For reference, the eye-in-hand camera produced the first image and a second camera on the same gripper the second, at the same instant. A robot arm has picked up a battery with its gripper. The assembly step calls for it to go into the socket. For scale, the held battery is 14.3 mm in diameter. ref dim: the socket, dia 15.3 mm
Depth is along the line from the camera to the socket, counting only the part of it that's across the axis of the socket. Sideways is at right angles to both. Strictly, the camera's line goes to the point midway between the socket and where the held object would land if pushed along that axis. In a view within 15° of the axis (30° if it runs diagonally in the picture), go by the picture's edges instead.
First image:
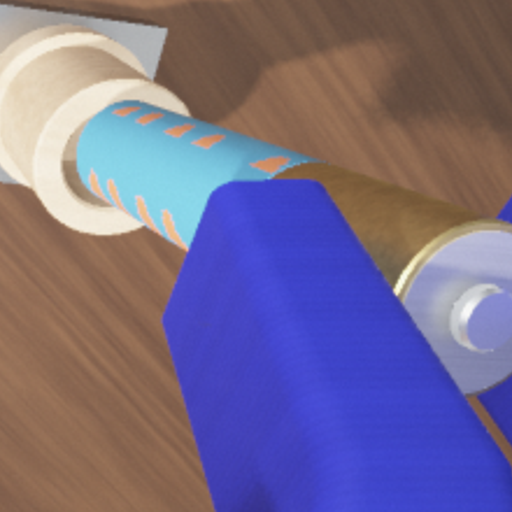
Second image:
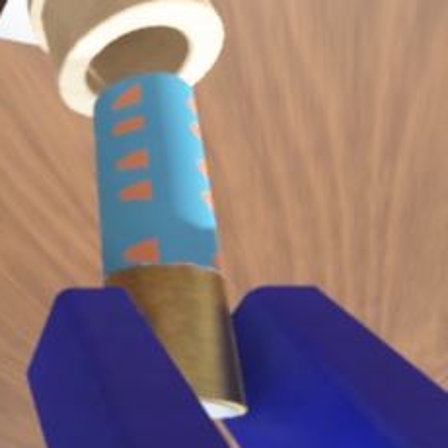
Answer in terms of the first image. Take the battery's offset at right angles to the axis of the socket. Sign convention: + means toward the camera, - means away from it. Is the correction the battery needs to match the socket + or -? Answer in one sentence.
The correction is -.
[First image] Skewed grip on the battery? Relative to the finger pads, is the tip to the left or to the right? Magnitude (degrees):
Left, 10°
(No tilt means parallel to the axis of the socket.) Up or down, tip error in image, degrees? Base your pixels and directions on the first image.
Down 10°
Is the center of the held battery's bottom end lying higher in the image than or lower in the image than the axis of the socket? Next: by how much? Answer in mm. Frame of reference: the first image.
Higher, 1.6 mm
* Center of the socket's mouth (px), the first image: (117, 160)
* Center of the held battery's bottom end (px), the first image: (124, 151)
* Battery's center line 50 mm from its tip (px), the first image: (475, 314)
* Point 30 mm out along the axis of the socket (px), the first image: (231, 269)
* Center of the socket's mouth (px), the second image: (135, 67)
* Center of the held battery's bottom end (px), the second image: (140, 101)
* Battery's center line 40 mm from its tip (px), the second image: (166, 331)
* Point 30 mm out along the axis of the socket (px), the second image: (193, 212)
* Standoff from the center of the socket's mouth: 4.6 mm
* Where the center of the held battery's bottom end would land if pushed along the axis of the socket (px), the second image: (133, 83)
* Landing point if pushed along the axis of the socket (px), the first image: (110, 138)
